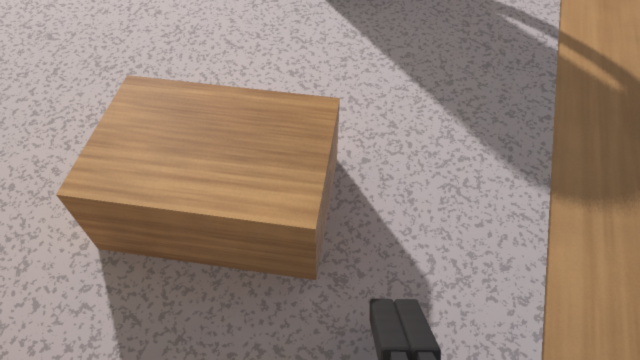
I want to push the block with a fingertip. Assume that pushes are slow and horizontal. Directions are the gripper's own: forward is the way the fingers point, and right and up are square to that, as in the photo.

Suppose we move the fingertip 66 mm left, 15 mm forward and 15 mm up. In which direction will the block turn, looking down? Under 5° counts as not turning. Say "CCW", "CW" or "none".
none

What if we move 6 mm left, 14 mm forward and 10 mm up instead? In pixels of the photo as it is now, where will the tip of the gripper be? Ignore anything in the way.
[372, 265]

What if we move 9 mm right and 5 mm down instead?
[418, 325]

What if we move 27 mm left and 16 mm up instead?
[312, 264]

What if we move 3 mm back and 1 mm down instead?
[394, 317]

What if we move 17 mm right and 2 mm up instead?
[444, 303]
